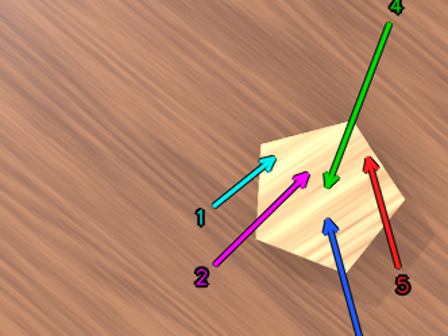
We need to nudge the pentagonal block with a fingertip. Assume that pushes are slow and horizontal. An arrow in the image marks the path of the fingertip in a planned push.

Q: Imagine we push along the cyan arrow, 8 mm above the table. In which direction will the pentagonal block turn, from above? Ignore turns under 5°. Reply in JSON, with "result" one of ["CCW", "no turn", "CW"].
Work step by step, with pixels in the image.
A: The push goes from [214, 205] to [273, 158].
In the image, it goes mostly right.
The center of mass is at [322, 196].
The push's line passes above the center of mass.
Pushing right, above the center of mass, turns it clockwise.
Answer: {"result": "CW"}
